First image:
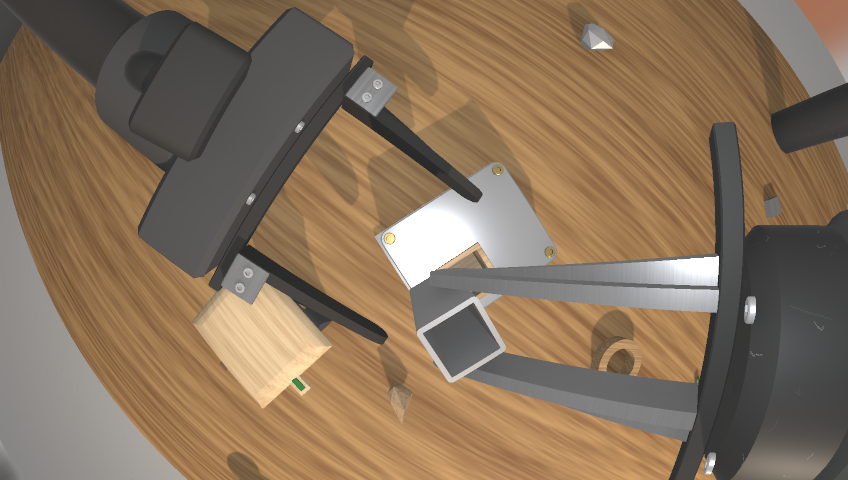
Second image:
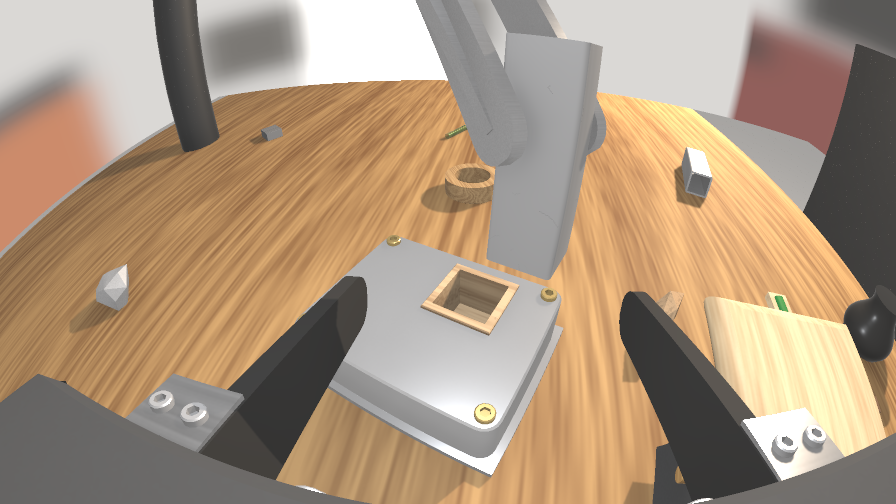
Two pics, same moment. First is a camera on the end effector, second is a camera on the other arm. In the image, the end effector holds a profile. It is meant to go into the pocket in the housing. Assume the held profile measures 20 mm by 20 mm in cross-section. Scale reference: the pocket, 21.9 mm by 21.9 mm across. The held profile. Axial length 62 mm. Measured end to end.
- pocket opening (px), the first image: (470, 276)
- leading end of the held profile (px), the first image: (437, 296)
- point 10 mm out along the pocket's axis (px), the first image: (473, 277)
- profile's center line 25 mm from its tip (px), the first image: (445, 309)
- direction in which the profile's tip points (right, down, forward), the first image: [-0.08, -0.04, 1.00]
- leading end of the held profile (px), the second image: (528, 253)
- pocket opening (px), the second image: (471, 294)
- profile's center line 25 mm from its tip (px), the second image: (541, 176)
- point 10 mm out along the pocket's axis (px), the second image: (472, 275)
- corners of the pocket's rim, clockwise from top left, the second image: (460, 269), (509, 286), (485, 324), (432, 302)
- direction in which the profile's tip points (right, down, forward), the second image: [-0.04, 0.84, 0.54]
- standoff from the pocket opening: 31 mm
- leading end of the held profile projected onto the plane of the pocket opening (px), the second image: (517, 322)
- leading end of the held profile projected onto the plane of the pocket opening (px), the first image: (434, 290)

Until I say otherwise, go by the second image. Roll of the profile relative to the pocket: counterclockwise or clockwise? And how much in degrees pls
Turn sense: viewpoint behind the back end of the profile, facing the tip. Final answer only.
1 degree clockwise

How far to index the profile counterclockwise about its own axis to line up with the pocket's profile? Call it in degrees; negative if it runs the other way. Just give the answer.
1

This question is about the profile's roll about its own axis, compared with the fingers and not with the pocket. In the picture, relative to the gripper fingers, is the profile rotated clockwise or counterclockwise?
It's rotated counterclockwise.

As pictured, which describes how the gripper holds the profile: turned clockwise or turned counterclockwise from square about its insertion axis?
It's held turned counterclockwise from square.

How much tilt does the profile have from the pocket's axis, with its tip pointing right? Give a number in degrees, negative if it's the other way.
-2

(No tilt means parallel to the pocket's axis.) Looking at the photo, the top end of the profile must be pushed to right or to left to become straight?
left

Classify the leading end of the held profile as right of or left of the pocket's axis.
right

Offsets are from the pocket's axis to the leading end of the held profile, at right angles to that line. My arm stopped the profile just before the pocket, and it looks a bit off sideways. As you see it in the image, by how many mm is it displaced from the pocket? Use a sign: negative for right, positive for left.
-18 mm

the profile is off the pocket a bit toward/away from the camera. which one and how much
toward, 12 mm

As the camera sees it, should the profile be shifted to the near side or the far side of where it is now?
the far side

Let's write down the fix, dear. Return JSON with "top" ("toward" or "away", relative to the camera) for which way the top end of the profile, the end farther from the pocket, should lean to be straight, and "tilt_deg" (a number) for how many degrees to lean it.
{"top": "toward", "tilt_deg": 6}

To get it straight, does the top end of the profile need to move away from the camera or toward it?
Toward
